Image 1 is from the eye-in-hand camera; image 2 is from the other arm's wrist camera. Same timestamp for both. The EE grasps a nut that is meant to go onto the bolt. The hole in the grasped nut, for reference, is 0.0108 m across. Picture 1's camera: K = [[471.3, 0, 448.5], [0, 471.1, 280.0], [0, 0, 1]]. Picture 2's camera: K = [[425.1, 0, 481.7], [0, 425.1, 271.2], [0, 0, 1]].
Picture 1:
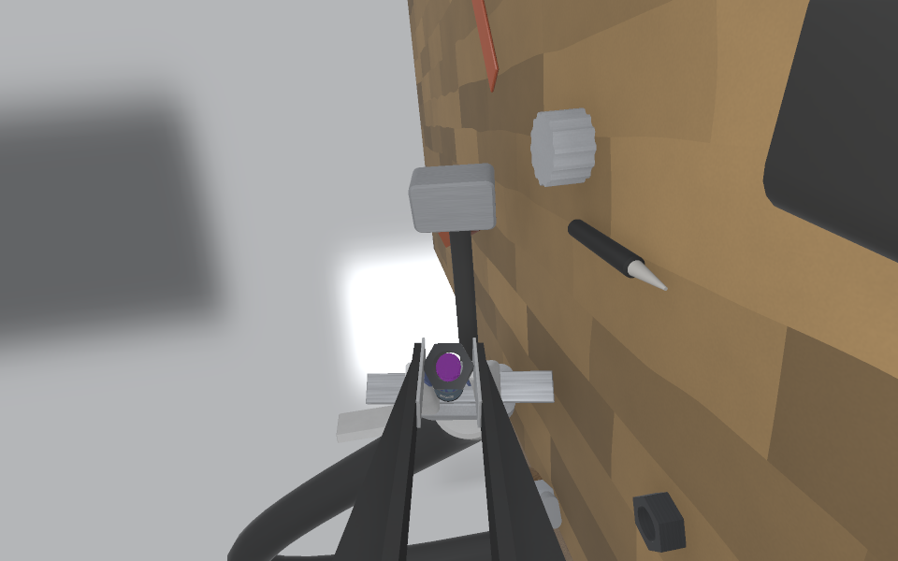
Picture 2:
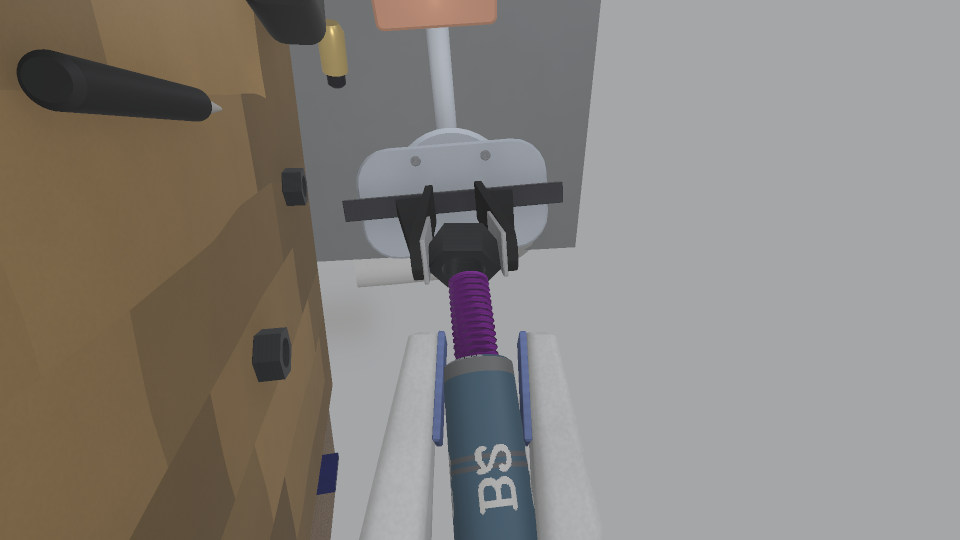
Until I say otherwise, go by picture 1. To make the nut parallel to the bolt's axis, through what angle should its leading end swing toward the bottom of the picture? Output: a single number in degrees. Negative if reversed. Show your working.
Leading end at (450, 367)
10 mm back along its center line: (447, 365)
If it were straight, that would be at (450, 362)
The difference has a component of 2.9 px toward the bottom of the picture
At about 2.88 px/mm, that's 2.9 / 2.88 = 1.0 mm
Its tail end leans asin(1.0 / 10) = 6° that way, so its leading end points toward the top of the picture
Answer: 6
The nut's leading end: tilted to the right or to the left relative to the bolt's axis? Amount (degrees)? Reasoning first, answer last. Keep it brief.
Leading end at (450, 367)
10 mm back along its center line: (447, 365)
If it were straight, that would be at (450, 362)
The difference has a component of 3.2 px to the left
At about 2.87 px/mm, that's 3.2 / 2.87 = 1.1 mm
Its tail end leans asin(1.1 / 10) = 6° that way, so its leading end points to the right
Answer: Right, 6°
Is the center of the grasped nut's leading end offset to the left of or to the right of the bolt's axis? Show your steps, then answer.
Leading end at (450, 367), bolt at (448, 365)
Gap along the axis ≈ 3.6 mm
Pushed straight on, it lands at (450, 368)
Its miss has a component of 2.1 px to the right
Scale that way ≈ 2.66 px/mm
Offset = 2.1 / 2.66 = 0.8 mm
Answer: Right
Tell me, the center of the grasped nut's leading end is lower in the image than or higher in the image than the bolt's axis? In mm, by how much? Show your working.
Leading end at (450, 367), bolt at (448, 365)
Gap along the axis ≈ 3.6 mm
Pushed straight on, it lands at (450, 368)
Its miss has a component of 3.0 px toward the bottom of the picture
Scale that way ≈ 2.67 px/mm
Offset = 3.0 / 2.67 = 1.1 mm
Answer: Lower, 1.1 mm
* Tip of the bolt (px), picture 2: (468, 280)
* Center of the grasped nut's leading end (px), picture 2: (463, 270)
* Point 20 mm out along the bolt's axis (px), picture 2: (460, 214)
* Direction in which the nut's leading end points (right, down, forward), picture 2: [0.00, 0.81, -0.58]
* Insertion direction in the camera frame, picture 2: [0.11, 0.86, -0.50]
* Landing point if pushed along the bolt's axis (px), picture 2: (465, 282)
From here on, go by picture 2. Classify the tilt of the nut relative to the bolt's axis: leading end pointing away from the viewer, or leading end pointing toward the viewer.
Toward
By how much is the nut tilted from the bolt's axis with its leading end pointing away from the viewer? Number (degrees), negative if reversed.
-6
